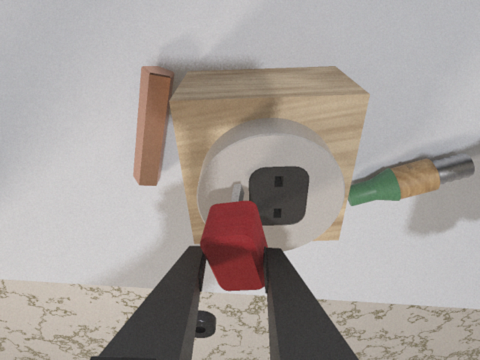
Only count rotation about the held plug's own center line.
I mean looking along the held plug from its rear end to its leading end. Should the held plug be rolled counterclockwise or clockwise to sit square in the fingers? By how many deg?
15 degrees clockwise
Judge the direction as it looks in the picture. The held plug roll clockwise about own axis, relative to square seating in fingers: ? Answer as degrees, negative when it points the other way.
-15
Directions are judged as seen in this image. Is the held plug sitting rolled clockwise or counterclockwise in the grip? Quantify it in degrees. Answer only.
15 degrees counterclockwise
